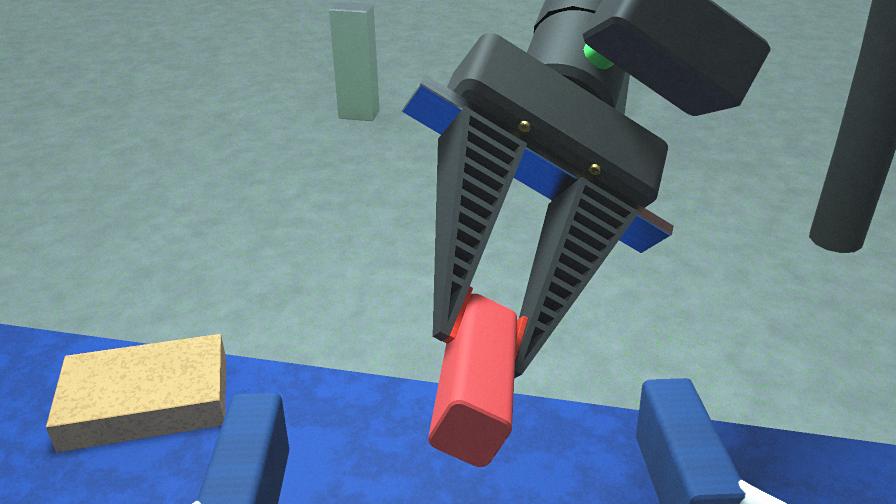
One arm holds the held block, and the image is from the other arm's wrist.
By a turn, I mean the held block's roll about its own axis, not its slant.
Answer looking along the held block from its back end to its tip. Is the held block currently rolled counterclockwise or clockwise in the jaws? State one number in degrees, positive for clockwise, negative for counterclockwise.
5.4
